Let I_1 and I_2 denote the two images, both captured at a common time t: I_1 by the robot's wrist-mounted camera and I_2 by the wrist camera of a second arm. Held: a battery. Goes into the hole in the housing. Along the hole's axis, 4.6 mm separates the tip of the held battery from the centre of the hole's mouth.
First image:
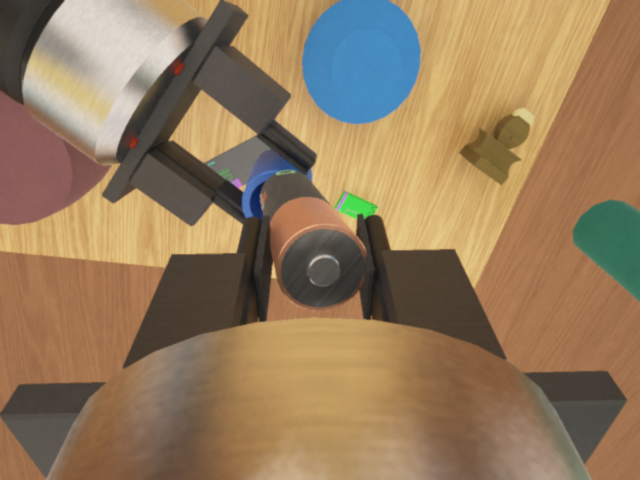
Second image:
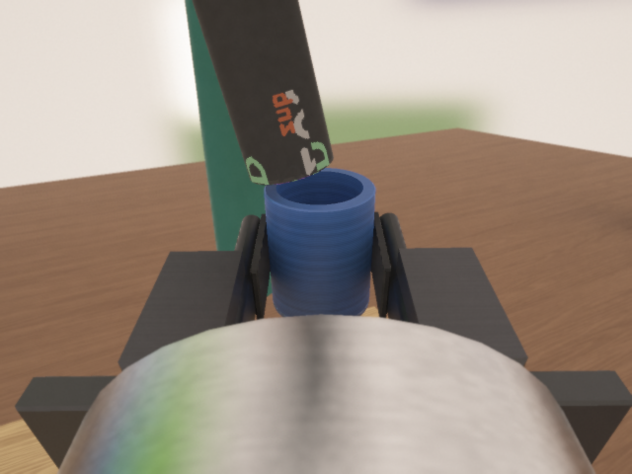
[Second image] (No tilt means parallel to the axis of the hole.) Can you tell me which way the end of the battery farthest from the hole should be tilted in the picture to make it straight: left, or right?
Right
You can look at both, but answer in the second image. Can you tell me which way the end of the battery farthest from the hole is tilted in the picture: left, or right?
Left
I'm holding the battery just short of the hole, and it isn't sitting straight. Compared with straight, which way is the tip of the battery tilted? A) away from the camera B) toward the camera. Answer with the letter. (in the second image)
B
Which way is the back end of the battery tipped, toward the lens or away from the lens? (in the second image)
Away from the lens
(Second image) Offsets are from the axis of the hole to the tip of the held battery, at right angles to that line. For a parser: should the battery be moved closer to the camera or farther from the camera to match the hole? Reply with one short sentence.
It should be moved closer to the camera.
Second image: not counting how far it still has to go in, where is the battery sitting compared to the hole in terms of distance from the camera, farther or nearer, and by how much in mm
farther, 1 mm
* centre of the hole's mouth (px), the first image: (277, 205)
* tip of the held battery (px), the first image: (288, 197)
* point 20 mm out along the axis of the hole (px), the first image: (273, 227)
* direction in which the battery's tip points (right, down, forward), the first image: [-0.18, -0.32, 0.93]
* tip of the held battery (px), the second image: (291, 168)
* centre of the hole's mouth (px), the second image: (319, 186)
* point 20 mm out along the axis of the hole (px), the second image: (318, 103)
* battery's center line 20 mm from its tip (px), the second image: (268, 84)
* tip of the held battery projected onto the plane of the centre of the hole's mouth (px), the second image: (292, 185)
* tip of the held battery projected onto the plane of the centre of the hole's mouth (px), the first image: (288, 193)
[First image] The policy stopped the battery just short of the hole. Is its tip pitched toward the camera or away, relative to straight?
Its tip is pitched away from the camera.
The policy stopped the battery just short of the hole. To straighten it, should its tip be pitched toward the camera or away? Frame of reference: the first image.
Its tip should be pitched toward the camera.
